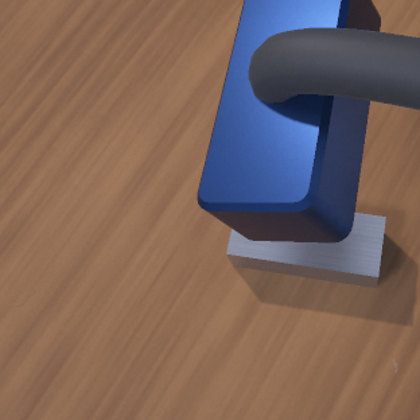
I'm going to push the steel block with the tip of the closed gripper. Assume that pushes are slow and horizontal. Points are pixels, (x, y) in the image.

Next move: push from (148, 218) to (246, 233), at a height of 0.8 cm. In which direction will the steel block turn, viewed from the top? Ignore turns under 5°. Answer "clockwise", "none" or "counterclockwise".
none
